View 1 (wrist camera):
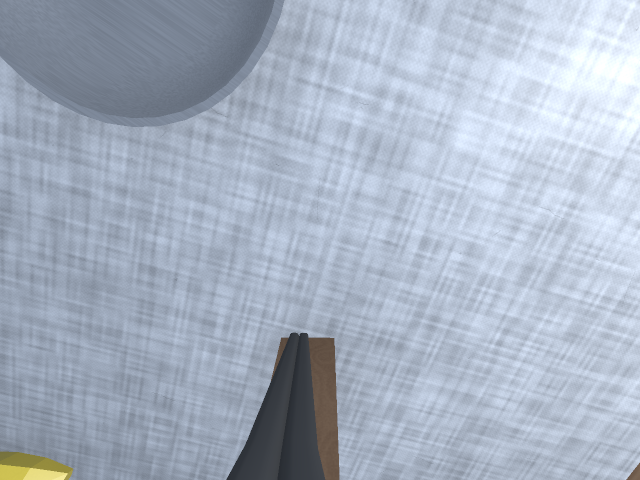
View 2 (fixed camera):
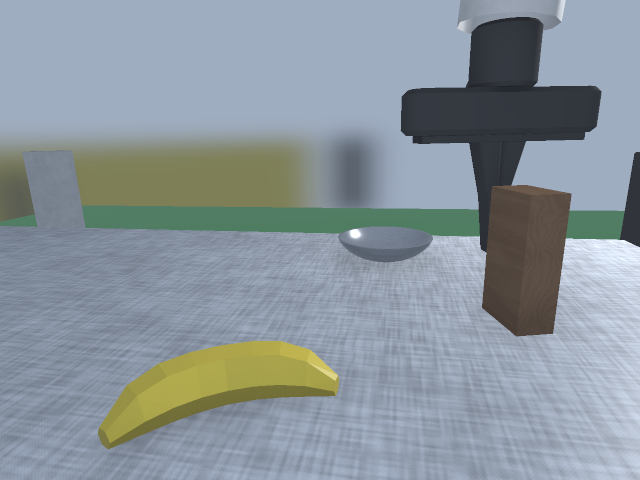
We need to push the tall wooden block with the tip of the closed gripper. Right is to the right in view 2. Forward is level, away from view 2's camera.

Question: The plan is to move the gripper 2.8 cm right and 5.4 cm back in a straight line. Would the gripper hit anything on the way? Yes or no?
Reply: Yes
